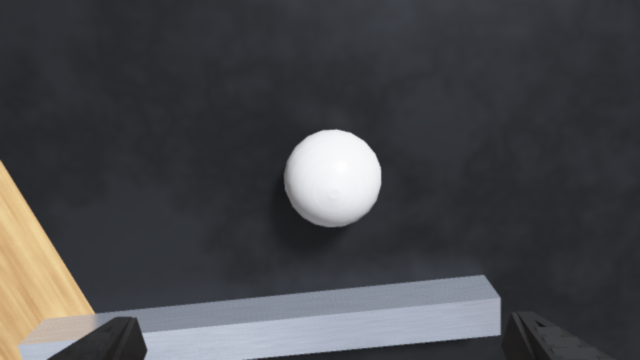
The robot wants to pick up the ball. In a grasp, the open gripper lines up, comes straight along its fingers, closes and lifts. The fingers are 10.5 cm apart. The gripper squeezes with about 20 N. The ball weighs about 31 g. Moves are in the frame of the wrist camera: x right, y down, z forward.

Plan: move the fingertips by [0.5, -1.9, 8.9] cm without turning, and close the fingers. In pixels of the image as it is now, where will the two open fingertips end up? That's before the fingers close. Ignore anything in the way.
[225, 231] and [439, 228]

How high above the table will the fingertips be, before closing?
2.5 cm

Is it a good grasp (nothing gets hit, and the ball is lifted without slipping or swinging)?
No.
